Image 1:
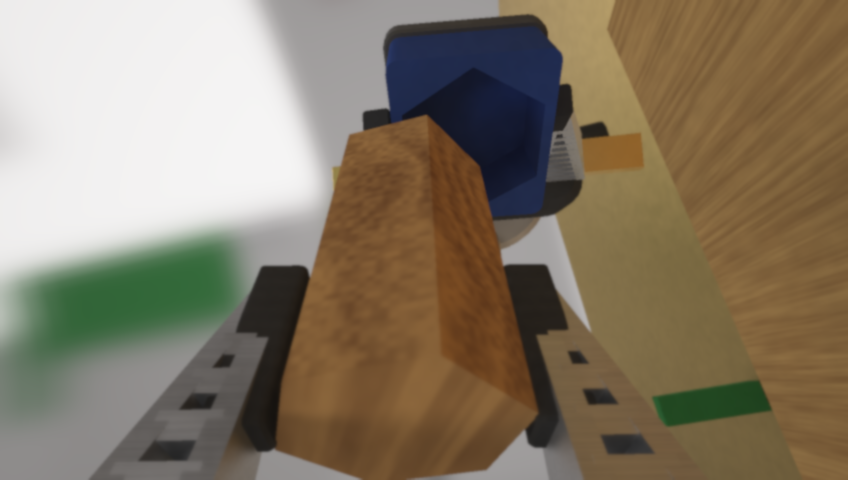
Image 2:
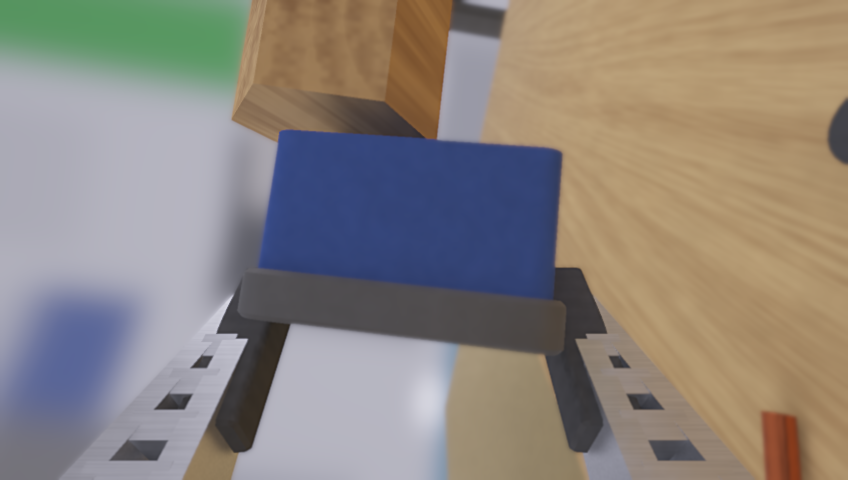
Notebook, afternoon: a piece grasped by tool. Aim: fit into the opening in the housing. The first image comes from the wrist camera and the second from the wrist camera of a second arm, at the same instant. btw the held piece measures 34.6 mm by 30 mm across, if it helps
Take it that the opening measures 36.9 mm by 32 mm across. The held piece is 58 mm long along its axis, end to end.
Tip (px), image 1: [406, 183]
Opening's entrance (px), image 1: [472, 147]
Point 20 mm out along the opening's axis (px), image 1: [483, 194]
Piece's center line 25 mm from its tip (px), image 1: [405, 254]
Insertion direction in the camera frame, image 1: [-0.02, -0.65, 0.76]
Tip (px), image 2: [335, 134]
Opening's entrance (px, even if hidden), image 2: [428, 183]
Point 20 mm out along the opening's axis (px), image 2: [440, 75]
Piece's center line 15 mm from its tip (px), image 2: [346, 51]
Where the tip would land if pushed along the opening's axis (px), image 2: [330, 168]
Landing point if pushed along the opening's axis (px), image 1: [407, 170]

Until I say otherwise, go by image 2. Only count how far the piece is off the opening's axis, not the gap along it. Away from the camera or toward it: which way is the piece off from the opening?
toward

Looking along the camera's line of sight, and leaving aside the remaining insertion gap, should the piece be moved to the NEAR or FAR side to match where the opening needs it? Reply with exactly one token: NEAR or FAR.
FAR

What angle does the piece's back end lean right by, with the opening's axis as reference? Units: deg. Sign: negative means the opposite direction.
0.0

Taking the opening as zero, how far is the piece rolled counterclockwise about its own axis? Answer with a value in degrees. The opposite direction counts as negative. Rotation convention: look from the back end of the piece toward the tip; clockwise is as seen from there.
-19.8

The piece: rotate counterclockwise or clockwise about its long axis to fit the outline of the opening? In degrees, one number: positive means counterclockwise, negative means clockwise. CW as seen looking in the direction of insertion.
19.8

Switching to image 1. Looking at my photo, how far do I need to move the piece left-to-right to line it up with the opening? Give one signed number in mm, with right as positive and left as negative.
+16 mm

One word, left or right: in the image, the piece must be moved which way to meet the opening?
right
